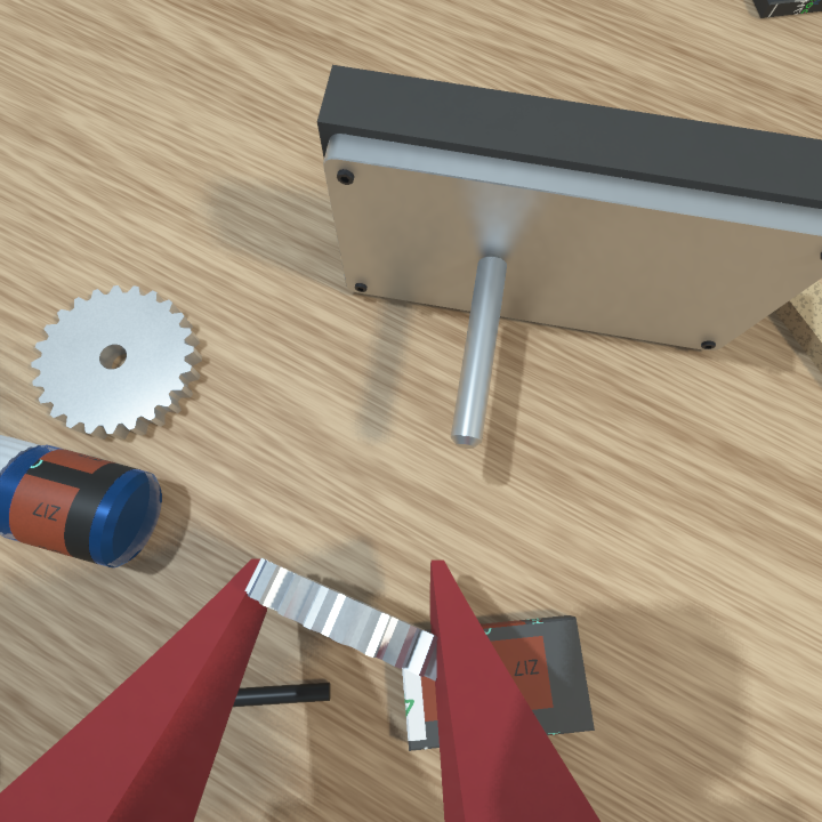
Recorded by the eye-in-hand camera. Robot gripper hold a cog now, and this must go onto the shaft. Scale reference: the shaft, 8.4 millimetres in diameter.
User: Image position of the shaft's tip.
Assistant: (465, 446)
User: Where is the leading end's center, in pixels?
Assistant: (359, 601)
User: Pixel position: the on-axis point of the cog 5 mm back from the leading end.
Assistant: (350, 621)
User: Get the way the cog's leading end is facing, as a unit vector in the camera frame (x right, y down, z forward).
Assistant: [0.38, -0.86, 0.32]
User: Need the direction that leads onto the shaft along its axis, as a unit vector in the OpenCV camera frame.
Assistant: [0.17, -0.95, 0.28]
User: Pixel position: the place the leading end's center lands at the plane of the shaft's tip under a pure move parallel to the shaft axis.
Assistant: (390, 434)
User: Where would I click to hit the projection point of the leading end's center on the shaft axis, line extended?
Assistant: (439, 616)
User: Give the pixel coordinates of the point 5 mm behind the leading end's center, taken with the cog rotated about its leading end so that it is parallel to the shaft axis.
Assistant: (354, 622)
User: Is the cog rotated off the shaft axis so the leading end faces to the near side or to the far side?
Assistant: Far side
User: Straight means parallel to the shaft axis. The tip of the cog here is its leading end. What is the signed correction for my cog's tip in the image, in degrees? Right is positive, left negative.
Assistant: -13°
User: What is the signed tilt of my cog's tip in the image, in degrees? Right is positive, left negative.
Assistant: 13°
